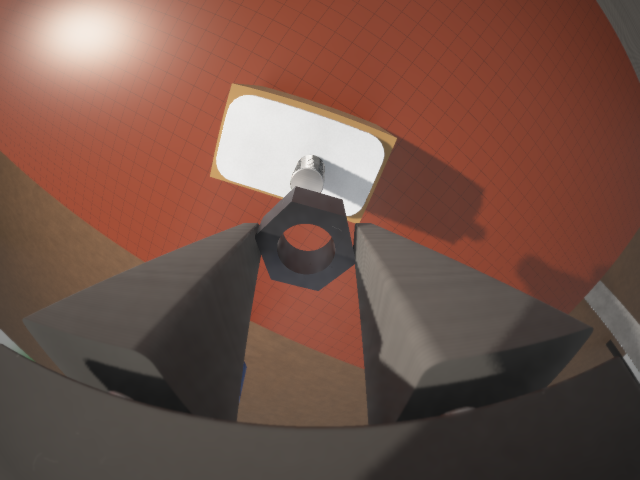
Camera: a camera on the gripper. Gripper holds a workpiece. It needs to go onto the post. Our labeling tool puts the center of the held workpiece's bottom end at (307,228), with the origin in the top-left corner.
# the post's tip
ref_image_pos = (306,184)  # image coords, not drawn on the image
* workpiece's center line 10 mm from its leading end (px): (306,244)
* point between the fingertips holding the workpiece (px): (307,236)
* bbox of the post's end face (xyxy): [291, 169, 322, 199]
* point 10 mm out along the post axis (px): (305,191)
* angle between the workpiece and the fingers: 3.3 degrees
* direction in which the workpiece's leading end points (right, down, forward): [0.00, -0.47, 0.88]
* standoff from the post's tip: 41.4 mm
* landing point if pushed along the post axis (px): (314,187)
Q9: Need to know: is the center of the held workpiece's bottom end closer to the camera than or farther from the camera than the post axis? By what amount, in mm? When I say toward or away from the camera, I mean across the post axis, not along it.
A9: 0.7 mm farther
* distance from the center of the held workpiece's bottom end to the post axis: 3.6 mm
